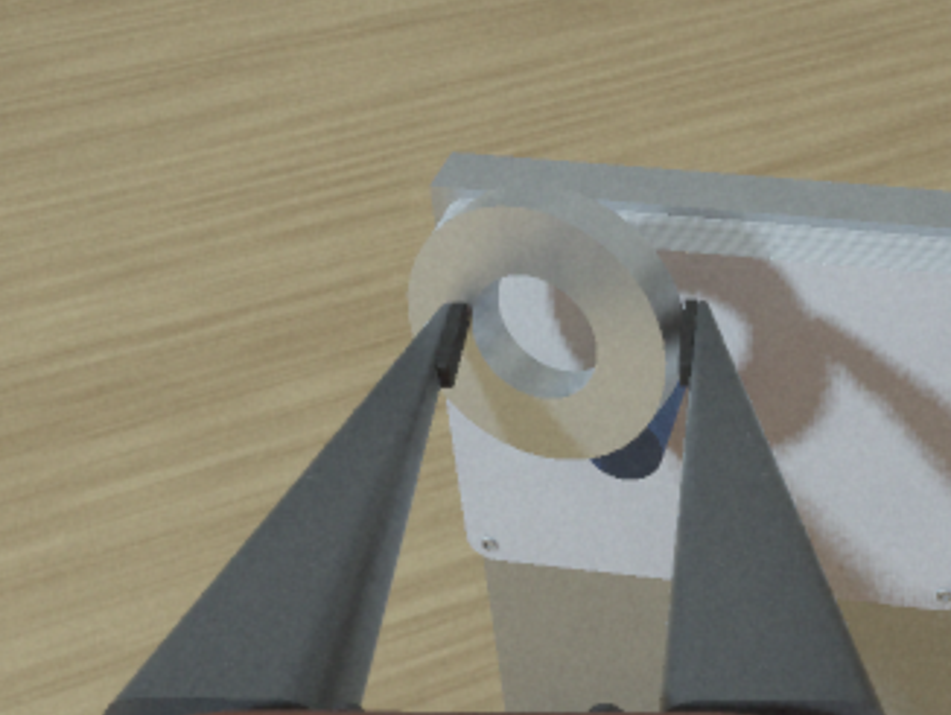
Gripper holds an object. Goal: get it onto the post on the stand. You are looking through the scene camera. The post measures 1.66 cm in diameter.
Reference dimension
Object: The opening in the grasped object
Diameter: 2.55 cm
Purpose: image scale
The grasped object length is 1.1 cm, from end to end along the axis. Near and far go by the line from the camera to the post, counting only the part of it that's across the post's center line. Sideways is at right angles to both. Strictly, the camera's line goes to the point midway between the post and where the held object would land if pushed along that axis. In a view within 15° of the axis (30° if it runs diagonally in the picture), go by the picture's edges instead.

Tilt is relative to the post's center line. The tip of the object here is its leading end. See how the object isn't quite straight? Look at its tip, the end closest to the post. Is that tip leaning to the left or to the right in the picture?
Right
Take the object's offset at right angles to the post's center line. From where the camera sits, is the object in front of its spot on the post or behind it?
in front
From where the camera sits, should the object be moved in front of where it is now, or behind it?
behind
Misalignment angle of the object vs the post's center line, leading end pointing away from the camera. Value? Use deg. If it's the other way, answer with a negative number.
1
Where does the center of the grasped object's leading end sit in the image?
[558, 312]
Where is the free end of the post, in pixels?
[623, 448]
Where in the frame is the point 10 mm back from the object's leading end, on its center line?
[535, 337]
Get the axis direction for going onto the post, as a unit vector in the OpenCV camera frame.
[0.17, -0.60, 0.78]
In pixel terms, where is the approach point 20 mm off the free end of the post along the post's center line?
[599, 512]
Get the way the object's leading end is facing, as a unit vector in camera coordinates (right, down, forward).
[0.34, -0.50, 0.79]
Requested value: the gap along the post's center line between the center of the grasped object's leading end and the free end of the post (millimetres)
7
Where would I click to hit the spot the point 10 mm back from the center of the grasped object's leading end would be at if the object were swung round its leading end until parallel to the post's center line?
[544, 342]
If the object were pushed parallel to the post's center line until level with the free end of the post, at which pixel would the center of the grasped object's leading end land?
[567, 293]
